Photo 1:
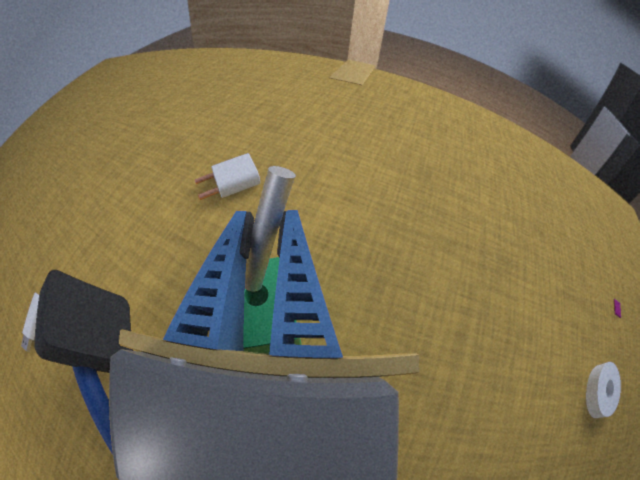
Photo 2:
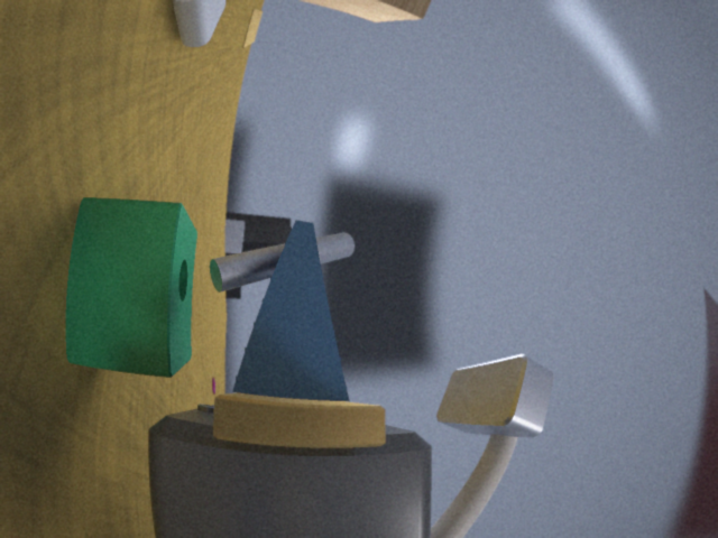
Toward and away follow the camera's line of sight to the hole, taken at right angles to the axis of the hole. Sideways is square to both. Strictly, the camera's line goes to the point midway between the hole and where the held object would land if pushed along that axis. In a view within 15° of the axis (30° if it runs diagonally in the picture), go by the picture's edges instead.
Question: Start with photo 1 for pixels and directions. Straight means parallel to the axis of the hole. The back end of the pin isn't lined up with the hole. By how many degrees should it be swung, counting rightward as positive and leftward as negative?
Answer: -28°

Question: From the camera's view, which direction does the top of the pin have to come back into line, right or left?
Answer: Left

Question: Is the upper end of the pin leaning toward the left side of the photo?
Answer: No

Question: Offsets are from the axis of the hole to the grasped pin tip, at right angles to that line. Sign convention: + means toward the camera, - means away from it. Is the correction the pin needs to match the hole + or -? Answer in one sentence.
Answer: The correction is +.

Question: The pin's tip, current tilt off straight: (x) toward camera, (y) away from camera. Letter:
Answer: x
